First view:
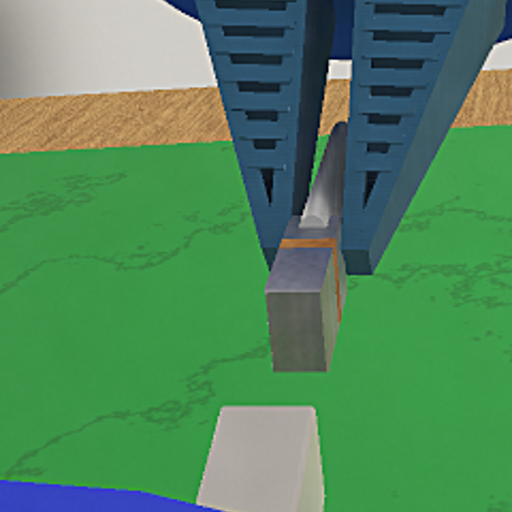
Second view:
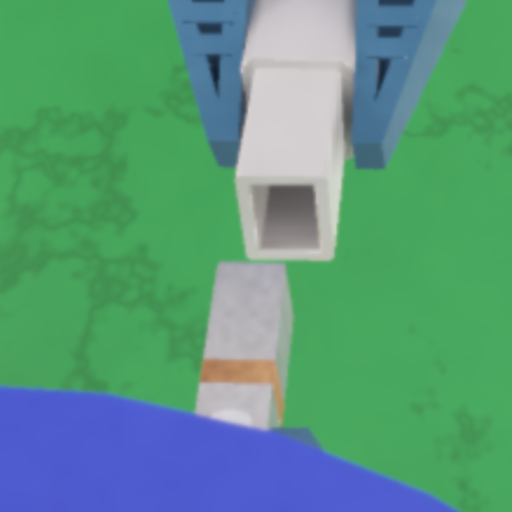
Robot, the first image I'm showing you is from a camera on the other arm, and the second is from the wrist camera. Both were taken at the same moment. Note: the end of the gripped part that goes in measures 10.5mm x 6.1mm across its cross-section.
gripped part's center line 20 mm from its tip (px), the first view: x=322, y=242

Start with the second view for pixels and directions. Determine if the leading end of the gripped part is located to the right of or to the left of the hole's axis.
left

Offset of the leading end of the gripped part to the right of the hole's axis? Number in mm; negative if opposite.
-2
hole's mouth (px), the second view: x=286, y=219
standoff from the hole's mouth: 12 mm
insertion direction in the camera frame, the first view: [0.00, 0.51, -0.86]

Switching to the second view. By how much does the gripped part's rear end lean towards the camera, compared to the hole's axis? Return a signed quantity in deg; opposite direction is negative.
-10

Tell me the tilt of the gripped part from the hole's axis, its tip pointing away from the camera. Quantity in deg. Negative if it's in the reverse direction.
-10

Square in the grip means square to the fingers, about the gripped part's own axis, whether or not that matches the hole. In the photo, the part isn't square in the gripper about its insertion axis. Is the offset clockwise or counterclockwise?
Clockwise
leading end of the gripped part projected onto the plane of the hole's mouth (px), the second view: x=272, y=186
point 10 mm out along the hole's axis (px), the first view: x=289, y=382
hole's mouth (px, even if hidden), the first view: x=274, y=454
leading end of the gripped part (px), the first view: x=296, y=333

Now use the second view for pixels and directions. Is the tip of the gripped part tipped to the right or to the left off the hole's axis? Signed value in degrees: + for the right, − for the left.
-1

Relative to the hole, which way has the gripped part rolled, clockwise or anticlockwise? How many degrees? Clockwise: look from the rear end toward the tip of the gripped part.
1° clockwise
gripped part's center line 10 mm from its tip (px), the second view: x=244, y=391
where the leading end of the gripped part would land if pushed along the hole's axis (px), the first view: x=278, y=417
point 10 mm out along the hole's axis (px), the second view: x=274, y=301

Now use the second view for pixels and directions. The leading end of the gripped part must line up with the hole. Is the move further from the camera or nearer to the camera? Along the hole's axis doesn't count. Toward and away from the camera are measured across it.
further

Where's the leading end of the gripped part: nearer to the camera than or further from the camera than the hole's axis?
nearer
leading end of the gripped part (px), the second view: x=257, y=287

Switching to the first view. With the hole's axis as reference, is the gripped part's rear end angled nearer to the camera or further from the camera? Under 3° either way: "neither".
further

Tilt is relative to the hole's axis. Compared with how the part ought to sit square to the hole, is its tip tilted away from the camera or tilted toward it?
Toward it
